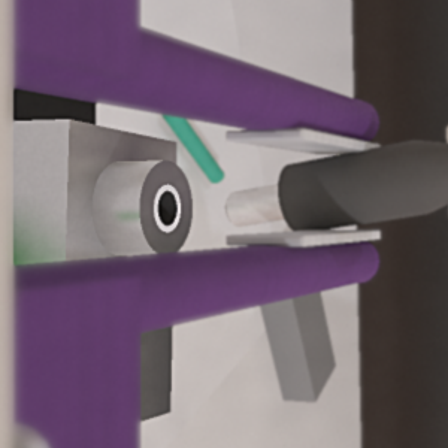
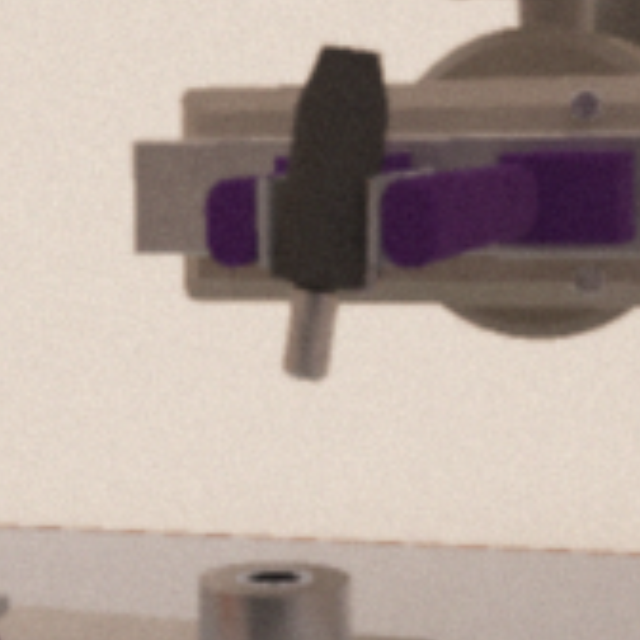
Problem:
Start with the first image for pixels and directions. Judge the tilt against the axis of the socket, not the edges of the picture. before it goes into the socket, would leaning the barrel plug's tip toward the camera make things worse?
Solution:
no
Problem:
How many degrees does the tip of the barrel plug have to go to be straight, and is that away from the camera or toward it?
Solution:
3°, toward the camera
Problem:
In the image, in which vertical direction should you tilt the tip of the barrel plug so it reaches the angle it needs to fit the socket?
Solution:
Up
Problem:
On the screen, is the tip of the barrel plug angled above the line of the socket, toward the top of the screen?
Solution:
No
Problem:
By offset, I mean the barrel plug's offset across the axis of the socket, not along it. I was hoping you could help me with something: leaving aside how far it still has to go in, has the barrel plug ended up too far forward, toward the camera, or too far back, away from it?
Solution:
forward
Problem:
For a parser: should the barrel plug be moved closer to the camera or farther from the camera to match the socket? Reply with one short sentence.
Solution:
It should be moved farther from the camera.
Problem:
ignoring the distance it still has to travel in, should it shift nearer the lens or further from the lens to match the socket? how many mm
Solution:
further from the lens, 14 mm
